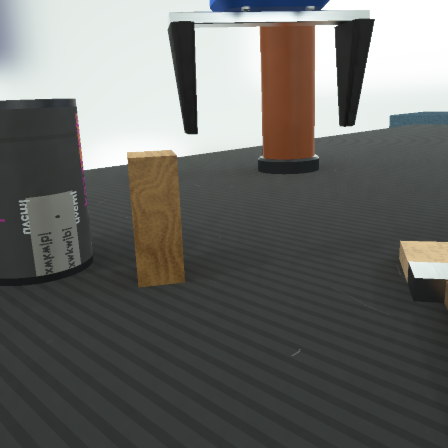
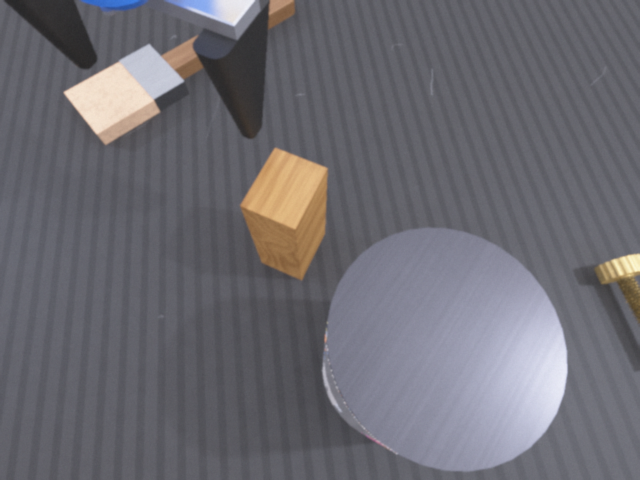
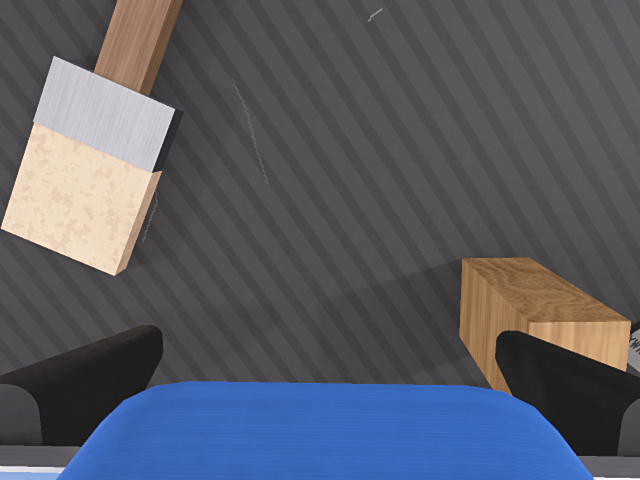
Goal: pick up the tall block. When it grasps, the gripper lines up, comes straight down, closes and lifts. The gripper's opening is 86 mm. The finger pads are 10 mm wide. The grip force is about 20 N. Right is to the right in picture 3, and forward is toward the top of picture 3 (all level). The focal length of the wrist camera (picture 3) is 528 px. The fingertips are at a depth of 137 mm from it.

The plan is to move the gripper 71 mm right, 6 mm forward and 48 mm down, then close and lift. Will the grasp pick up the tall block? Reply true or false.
true

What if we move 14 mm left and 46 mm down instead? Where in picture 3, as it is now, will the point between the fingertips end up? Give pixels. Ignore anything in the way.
(287, 292)

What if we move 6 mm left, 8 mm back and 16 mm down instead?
(306, 349)

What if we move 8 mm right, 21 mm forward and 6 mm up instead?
(362, 273)

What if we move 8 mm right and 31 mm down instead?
(352, 306)

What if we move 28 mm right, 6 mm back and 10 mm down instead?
(427, 353)

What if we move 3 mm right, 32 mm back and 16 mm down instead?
(339, 426)

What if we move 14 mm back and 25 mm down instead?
(328, 354)

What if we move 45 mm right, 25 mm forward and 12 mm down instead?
(495, 242)
